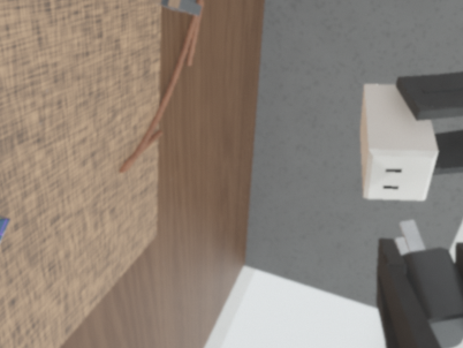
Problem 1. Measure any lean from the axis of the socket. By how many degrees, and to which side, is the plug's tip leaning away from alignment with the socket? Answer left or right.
12 degrees, left
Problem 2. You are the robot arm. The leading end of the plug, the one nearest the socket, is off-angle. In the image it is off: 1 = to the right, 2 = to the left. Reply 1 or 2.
2
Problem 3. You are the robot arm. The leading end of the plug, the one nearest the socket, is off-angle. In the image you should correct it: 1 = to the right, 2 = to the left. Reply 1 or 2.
1
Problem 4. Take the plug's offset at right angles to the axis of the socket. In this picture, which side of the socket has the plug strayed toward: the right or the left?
It has strayed toward the right.
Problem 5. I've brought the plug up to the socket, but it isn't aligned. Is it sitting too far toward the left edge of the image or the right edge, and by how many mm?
The right edge, 3 mm
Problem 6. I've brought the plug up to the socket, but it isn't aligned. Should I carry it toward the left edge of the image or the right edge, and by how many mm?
The left edge, 3 mm
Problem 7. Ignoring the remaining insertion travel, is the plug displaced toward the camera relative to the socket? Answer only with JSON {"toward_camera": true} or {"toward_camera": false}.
{"toward_camera": false}
